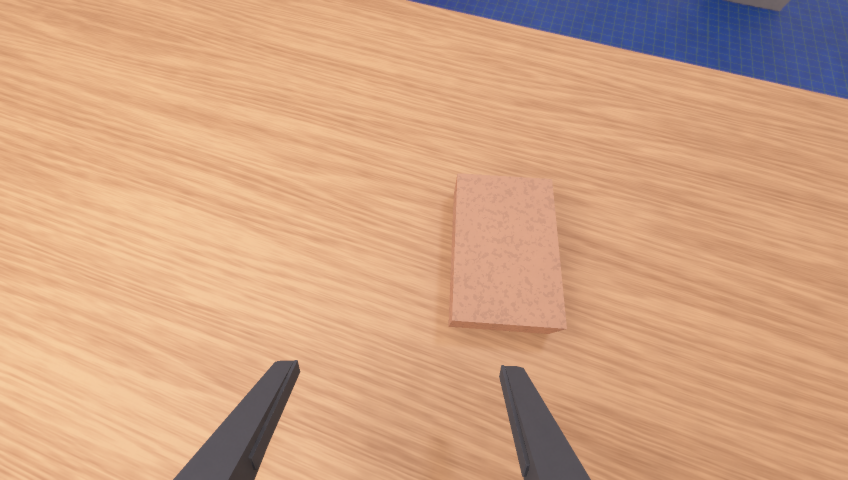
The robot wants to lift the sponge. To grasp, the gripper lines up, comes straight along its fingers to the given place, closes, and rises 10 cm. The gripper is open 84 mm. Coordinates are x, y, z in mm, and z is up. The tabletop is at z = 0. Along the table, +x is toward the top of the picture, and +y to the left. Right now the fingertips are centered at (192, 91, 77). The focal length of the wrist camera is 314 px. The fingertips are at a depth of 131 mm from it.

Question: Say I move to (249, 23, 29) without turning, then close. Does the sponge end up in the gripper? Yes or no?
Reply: Yes

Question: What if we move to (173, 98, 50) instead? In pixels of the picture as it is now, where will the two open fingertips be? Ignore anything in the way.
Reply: (299, 409) and (476, 413)

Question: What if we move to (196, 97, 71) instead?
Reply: (293, 353) and (482, 358)

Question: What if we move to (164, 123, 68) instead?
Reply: (219, 437) and (422, 442)

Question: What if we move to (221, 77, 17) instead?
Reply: (363, 317) and (496, 320)

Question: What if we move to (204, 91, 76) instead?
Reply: (305, 334) and (496, 338)

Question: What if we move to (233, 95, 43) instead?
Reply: (325, 288) and (472, 292)

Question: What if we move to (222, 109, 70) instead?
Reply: (277, 298) and (452, 302)
